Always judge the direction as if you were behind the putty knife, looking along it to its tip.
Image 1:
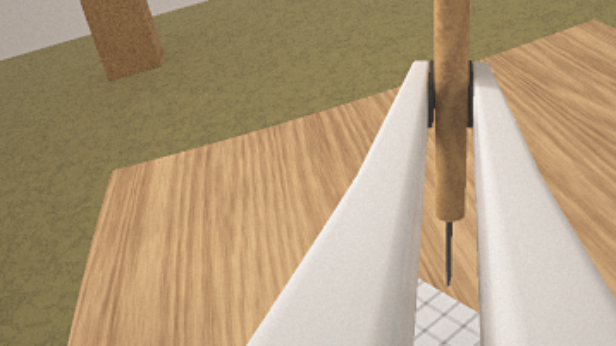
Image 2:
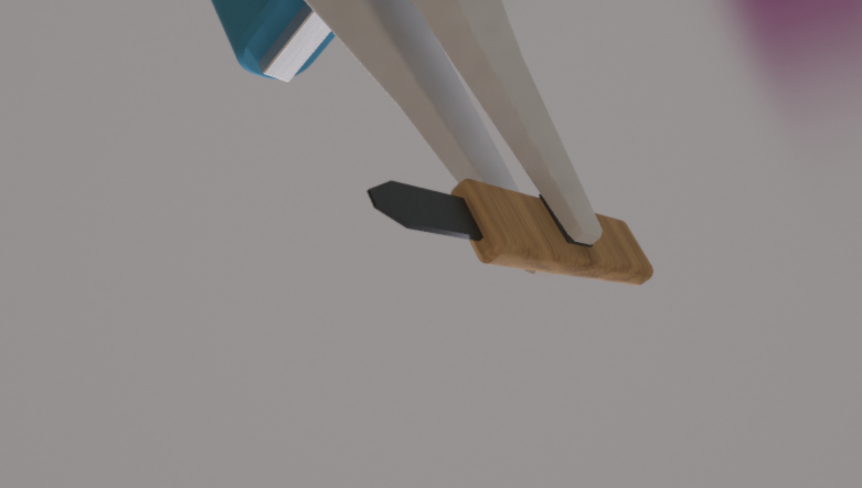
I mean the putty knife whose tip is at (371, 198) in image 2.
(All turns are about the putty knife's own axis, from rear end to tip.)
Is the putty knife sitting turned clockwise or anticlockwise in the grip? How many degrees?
Anticlockwise, 2.2°
